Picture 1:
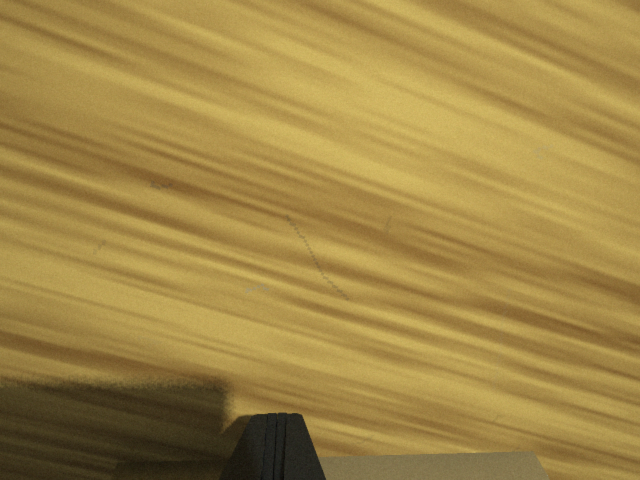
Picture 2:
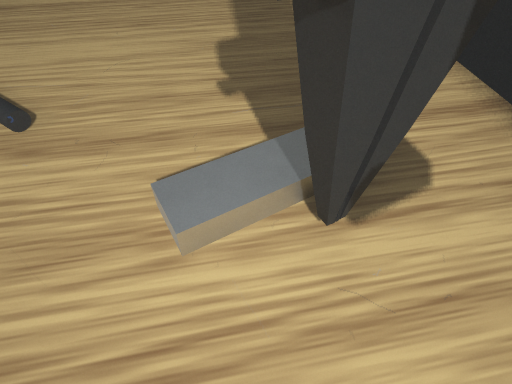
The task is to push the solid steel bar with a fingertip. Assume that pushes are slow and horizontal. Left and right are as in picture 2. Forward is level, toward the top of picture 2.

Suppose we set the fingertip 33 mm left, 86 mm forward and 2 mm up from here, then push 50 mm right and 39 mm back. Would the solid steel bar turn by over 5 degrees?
Yes
